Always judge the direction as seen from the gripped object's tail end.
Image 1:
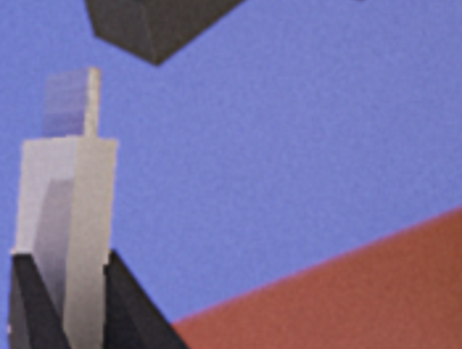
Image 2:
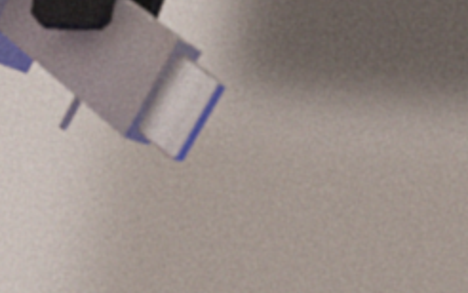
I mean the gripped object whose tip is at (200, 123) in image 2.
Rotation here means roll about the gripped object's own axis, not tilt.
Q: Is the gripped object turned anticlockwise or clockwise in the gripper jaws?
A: clockwise
